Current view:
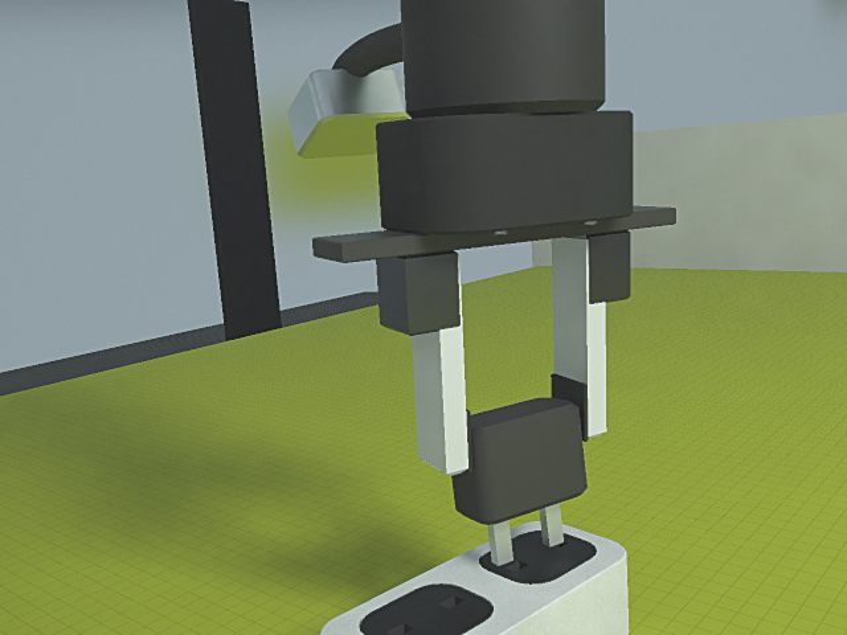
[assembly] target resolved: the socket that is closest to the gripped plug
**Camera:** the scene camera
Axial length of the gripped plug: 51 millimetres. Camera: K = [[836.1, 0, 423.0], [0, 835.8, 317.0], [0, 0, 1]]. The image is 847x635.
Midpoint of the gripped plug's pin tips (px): (528,553)
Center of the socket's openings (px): (537,555)
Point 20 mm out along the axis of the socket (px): (535,501)
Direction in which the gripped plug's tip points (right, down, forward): [0.13, 0.99, 0.11]
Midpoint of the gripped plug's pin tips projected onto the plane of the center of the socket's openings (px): (529,559)
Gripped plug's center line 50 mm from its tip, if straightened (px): (521,416)
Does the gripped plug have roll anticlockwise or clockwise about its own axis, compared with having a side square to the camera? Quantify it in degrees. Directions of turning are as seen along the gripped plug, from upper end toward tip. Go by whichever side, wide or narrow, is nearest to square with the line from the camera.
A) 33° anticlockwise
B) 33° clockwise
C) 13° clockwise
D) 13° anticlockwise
A
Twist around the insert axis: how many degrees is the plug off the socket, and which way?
13°, clockwise
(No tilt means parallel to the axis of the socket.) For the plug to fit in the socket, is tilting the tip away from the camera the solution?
Yes
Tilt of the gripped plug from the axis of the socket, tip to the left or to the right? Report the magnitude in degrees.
Right, 4°
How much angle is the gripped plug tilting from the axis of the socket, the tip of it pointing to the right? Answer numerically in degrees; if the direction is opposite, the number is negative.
4
